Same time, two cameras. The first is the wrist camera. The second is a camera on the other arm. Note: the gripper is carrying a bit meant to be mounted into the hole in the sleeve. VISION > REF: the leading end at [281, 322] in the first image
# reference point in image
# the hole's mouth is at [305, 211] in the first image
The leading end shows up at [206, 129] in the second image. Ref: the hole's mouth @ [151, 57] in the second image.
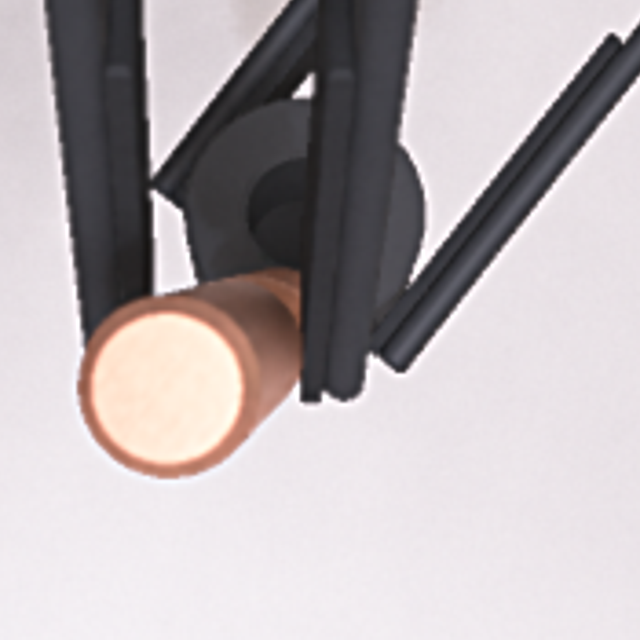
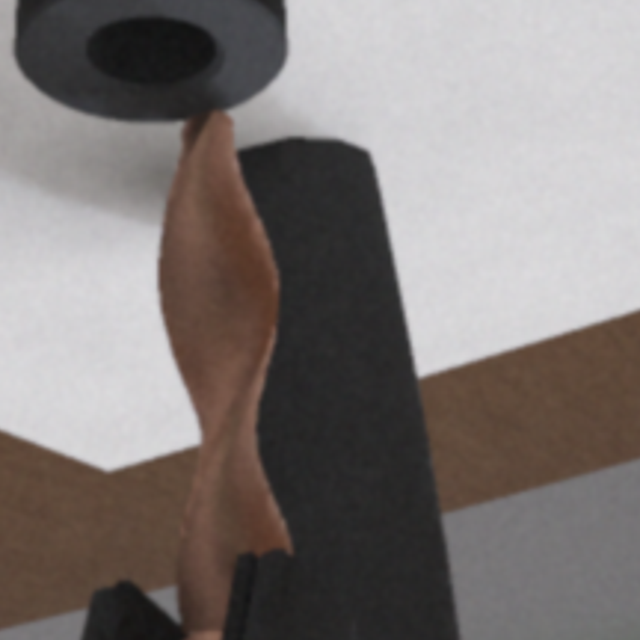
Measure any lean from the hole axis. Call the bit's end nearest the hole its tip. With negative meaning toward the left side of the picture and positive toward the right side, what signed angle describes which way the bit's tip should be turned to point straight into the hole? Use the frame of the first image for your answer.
-5°

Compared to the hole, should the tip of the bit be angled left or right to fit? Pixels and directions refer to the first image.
Left.

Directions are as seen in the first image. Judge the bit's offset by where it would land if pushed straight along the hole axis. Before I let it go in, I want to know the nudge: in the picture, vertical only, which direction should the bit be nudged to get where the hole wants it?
Up

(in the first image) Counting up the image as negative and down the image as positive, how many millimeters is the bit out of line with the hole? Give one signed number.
+10.9 mm

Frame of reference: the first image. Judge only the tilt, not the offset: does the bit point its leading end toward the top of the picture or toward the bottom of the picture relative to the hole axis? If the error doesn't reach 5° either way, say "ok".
Up

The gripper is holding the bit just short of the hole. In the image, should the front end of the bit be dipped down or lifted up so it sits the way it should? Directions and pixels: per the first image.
down
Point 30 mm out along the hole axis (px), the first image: [309, 134]
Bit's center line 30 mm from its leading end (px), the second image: [230, 470]
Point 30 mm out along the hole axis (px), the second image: [151, 396]
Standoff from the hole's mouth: 1.2 mm
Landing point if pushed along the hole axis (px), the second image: [206, 117]
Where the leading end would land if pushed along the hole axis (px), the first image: [281, 324]

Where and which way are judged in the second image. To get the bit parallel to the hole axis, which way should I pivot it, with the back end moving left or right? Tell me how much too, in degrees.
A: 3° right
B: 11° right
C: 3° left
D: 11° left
C

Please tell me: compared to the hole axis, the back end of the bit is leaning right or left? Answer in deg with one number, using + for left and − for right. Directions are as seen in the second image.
-3
